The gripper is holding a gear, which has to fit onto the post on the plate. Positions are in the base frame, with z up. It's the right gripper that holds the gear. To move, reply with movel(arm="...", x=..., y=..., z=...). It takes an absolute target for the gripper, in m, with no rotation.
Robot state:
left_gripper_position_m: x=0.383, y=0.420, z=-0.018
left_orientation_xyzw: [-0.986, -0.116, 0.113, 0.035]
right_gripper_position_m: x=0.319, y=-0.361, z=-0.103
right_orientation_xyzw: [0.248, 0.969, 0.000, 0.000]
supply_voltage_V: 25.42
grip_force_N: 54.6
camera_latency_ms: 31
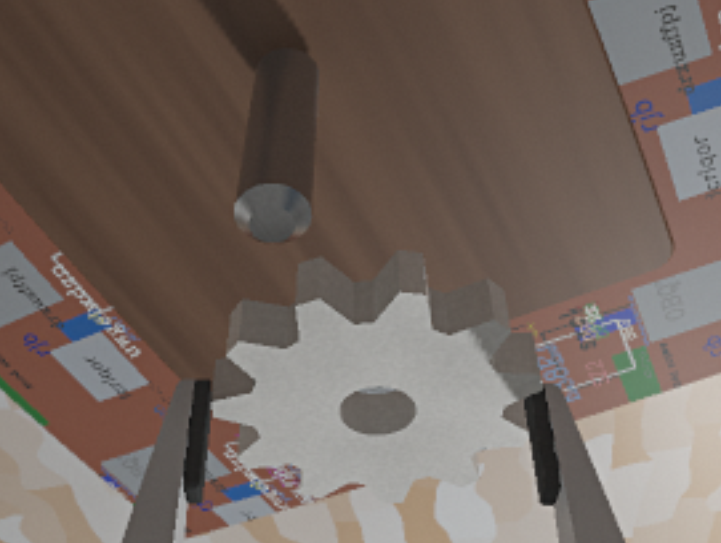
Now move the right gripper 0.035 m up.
movel(arm="right", x=0.319, y=-0.361, z=-0.068)
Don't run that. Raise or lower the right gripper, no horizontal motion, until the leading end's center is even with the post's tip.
movel(arm="right", x=0.319, y=-0.361, z=-0.107)
